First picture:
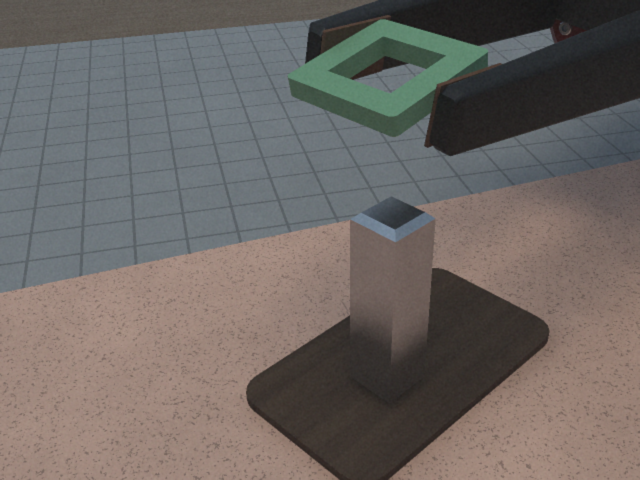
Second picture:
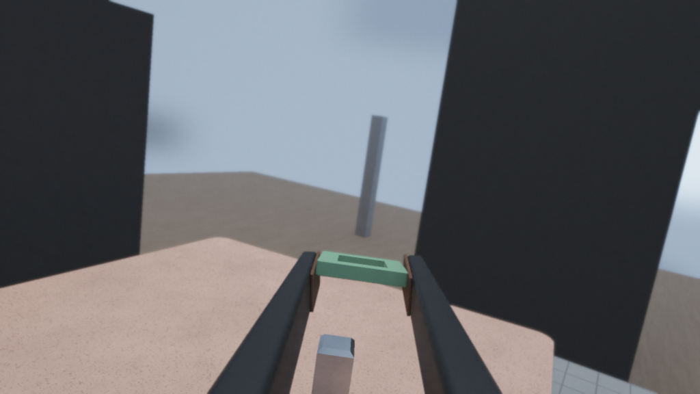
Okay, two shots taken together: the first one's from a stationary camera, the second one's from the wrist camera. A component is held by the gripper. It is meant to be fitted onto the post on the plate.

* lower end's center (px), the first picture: (388, 83)
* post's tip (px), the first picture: (393, 212)
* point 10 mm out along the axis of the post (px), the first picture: (394, 179)
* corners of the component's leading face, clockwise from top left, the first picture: (288, 95), (382, 37), (491, 70), (395, 139)
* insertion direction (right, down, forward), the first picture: [0.02, 0.84, 0.55]
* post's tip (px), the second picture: (337, 342)
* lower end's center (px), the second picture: (360, 274)
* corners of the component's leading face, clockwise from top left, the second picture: (321, 262), (397, 273), (407, 288), (315, 275)
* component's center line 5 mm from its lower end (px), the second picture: (361, 262)
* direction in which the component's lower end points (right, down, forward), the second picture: [-0.14, 0.99, -0.01]
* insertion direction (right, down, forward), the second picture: [-0.14, 0.98, 0.16]
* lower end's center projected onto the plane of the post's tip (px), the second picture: (349, 347)
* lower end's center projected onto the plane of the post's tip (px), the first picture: (385, 200)
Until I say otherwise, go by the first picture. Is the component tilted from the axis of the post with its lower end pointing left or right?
right
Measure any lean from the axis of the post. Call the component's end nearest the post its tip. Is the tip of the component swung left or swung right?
It's swung right.
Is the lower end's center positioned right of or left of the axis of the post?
left
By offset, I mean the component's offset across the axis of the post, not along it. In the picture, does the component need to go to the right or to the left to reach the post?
It needs to go to the right.
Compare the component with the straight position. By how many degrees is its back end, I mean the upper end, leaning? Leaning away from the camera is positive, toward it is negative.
-8°
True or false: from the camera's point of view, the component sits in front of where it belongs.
False
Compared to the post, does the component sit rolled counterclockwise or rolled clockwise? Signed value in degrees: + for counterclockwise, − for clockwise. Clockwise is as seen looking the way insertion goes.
0
